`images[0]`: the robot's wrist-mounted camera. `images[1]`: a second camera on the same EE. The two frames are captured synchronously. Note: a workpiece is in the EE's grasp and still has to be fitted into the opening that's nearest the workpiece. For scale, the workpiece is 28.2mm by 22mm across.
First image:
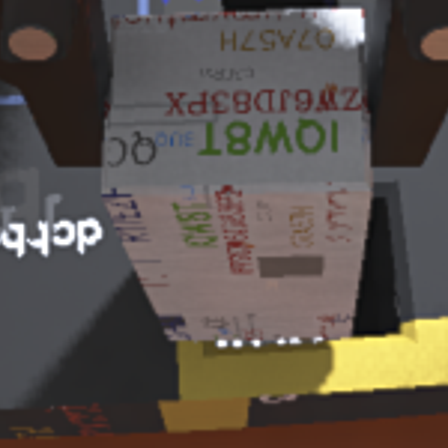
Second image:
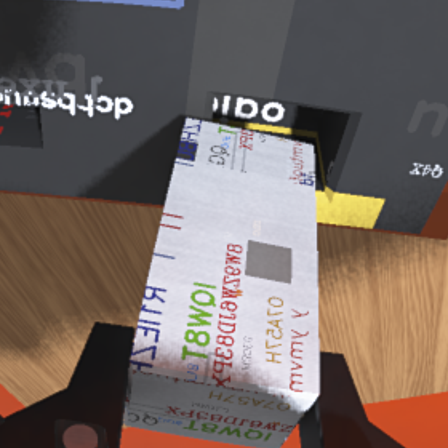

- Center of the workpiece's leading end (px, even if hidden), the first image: [259, 274]
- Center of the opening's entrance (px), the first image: [304, 266]
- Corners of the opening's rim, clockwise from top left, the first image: [206, 201], [388, 192], [404, 332], [214, 344]
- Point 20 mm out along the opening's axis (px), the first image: [313, 222]
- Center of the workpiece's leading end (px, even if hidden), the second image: [240, 167]
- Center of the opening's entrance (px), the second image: [274, 151]
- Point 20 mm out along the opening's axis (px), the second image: [278, 211]
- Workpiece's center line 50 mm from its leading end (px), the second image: [219, 354]
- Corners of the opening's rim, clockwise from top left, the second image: [215, 99], [351, 118], [325, 197], [202, 183]
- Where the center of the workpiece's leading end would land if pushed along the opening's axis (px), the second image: [240, 155]
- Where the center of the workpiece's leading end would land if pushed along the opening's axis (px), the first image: [258, 282]
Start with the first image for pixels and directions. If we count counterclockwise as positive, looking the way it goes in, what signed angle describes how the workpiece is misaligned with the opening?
-4°
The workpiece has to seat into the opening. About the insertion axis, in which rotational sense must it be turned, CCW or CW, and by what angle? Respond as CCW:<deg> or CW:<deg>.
CCW:4
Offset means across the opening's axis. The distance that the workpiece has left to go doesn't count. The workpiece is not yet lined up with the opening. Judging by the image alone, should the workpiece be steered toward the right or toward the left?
Toward the right
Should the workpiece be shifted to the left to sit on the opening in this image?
No
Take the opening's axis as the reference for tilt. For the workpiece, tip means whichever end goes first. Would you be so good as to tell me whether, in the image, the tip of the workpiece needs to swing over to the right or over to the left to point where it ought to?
It needs to swing 4° over to the left.
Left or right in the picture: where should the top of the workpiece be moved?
Right
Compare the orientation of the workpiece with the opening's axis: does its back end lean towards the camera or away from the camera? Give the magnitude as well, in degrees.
Towards, 1°
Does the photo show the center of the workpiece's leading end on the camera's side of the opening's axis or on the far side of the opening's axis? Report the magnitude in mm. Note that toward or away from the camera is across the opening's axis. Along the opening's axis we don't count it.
Camera's side, 4 mm
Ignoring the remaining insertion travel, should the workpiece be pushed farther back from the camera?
Yes.
